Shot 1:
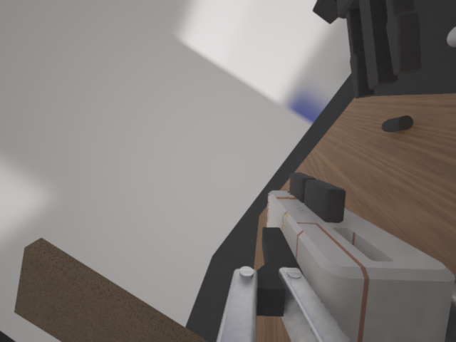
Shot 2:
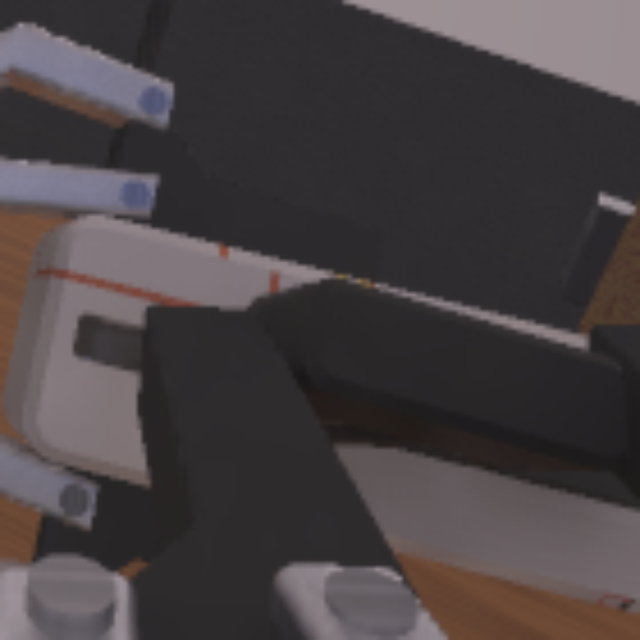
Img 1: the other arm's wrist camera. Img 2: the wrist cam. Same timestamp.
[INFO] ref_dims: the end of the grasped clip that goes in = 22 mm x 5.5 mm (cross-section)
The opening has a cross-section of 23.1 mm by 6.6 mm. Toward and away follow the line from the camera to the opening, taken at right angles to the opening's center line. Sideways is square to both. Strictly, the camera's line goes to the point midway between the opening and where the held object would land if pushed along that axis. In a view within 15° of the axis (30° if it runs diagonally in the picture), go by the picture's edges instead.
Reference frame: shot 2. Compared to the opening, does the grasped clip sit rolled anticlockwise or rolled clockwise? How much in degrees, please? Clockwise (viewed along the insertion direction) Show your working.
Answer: Across its tip, its midline runs from (237, 421) to (245, 368)
Matched to the opening, that would run from (238, 421) to (244, 368)
So it's rolled about 1° clockwise
Answer: Clockwise, 1°
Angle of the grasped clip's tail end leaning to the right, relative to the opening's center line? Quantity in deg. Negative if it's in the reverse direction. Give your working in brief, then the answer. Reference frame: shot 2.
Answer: Tip at (241, 394)
30 mm back along its center line: (382, 381)
If it were straight, that would be at (337, 421)
The difference has a component of 50.6 px to the right
At about 11.78 px/mm, that's 50.6 / 11.78 = 4.3 mm
Its tail end leans asin(4.3 / 30) = 8° that way, so its tip points to the left
Answer: 8
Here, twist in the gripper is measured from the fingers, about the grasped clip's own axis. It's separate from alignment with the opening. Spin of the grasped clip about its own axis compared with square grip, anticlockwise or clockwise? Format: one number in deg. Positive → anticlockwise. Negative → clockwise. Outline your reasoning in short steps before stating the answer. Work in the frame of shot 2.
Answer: Across its tip, its midline runs from (237, 421) to (245, 368)
Square in the fingers, that would run from (242, 422) to (240, 367)
So it's rolled about 12° clockwise
Answer: -12
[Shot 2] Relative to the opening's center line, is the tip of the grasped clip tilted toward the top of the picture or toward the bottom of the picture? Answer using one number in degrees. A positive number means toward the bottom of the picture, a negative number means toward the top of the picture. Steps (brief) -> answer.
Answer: Tip at (241, 394)
30 mm back along its center line: (382, 381)
If it were straight, that would be at (337, 421)
The difference has a component of 39.5 px toward the top of the picture
At about 12.57 px/mm, that's 39.5 / 12.57 = 3.1 mm
Its tail end leans asin(3.1 / 30) = 6° that way, so its tip points toward the bottom of the picture
Answer: 6
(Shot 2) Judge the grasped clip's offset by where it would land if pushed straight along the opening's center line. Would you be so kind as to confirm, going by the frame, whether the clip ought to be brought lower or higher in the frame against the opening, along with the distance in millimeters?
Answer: Higher, 2.1 mm
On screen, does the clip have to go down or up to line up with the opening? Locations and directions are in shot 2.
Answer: Up
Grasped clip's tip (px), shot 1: (382, 86)
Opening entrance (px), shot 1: (358, 241)
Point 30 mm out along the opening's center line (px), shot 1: (367, 152)
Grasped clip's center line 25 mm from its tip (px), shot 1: (373, 3)
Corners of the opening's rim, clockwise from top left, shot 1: (331, 227), (348, 228), (395, 261), (372, 261)
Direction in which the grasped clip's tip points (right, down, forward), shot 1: [0.11, 0.99, 0.01]
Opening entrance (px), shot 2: (153, 353)
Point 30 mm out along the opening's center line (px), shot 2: (202, 363)
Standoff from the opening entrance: 50.1 mm
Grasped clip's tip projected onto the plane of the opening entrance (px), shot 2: (148, 368)
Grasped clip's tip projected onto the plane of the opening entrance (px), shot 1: (365, 242)
